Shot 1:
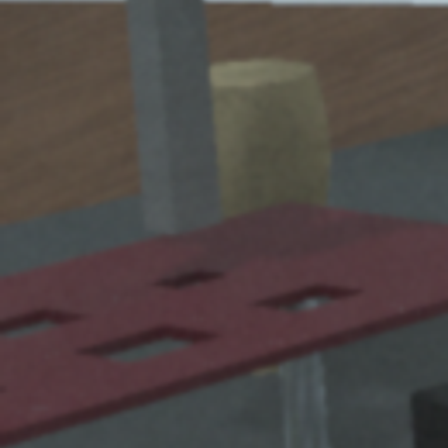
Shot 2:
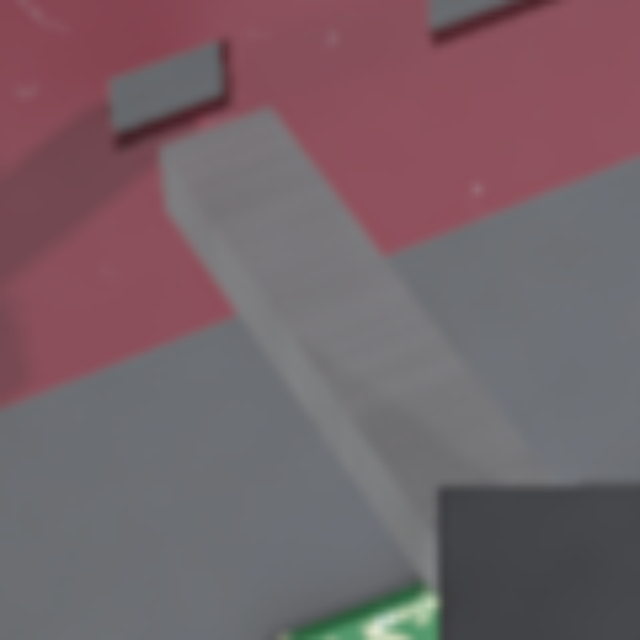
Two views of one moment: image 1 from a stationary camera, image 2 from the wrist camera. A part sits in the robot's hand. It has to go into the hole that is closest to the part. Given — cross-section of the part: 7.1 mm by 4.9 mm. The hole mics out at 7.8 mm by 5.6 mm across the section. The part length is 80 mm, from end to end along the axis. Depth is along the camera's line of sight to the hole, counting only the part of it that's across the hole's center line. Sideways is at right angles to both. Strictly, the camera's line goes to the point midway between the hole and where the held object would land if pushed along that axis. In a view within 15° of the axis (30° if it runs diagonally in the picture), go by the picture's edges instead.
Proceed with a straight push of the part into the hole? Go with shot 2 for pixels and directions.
Yes. It's lined up and straight, so push it straight in.
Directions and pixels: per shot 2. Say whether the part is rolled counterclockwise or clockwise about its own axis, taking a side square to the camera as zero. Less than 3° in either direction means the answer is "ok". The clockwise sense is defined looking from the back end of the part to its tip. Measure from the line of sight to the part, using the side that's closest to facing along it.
Clockwise
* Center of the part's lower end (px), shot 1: (184, 226)
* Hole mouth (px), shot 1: (188, 279)
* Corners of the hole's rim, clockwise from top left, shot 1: (145, 283), (197, 269), (231, 274), (179, 289)
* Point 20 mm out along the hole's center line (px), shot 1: (173, 108)
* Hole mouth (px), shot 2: (172, 95)
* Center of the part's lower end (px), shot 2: (217, 158)
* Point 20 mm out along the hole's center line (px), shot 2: (327, 307)
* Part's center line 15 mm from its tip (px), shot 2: (335, 320)
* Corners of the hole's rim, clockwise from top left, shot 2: (108, 81), (228, 38), (234, 108), (117, 151)
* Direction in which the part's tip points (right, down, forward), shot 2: [-0.48, -0.64, 0.60]
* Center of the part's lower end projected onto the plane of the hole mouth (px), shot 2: (172, 95)
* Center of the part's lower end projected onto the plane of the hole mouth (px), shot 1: (188, 278)
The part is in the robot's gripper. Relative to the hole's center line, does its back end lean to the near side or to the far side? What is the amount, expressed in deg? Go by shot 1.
0°
